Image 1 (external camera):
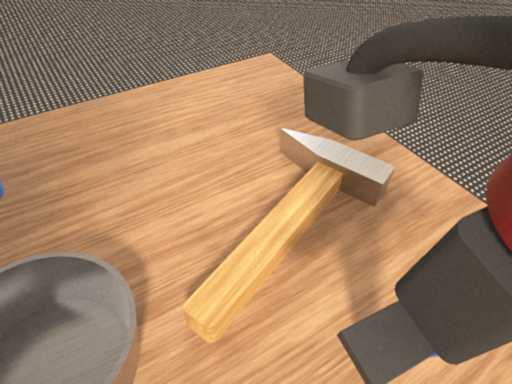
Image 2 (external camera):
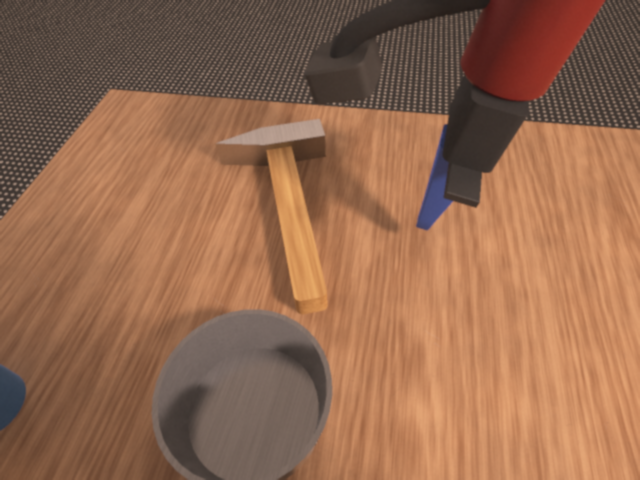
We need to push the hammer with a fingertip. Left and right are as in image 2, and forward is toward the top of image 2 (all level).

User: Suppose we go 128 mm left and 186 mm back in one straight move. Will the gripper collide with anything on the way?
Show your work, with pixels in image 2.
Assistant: Path of the gripper's tip: [422, 224] to [250, 471]
Height above the table: 27 mm to 27 mm
After 141 mm, a finger hits the pan at [322, 351].
Answer: Yes
